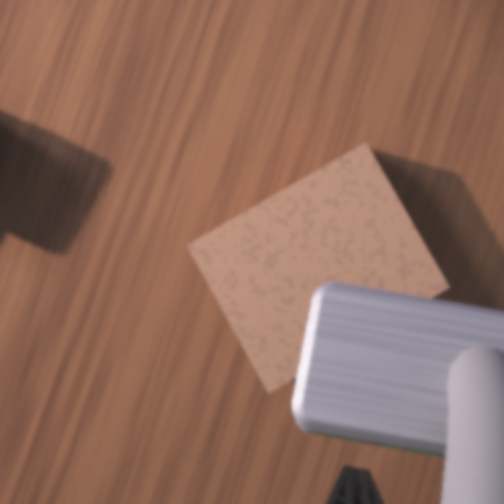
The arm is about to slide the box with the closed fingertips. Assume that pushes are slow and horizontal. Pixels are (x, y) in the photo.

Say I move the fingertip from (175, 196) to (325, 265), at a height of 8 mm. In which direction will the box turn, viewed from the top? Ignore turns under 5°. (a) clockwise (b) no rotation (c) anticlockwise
c
